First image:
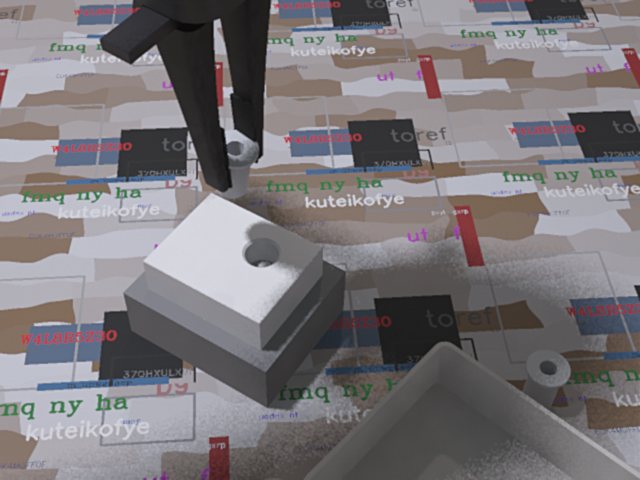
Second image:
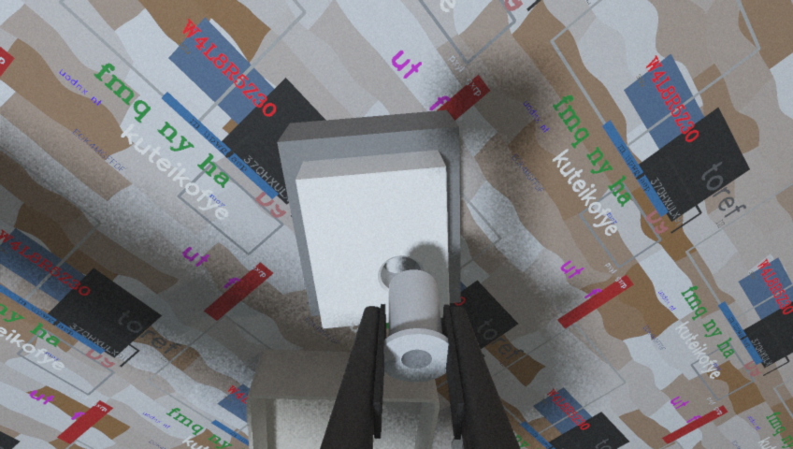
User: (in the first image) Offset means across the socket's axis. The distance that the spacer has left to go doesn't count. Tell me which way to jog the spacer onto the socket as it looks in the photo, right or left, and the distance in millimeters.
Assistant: Right, 13.3 millimeters

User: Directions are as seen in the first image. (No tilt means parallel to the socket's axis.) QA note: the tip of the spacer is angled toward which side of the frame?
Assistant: Left

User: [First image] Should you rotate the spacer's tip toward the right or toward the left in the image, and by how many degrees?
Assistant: Toward the right, 6°

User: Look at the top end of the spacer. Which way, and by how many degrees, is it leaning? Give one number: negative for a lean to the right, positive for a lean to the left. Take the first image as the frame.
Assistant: -6°

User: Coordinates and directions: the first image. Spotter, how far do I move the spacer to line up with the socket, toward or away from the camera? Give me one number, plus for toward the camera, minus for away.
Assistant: +13.6 mm

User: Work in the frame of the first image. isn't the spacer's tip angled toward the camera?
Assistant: no
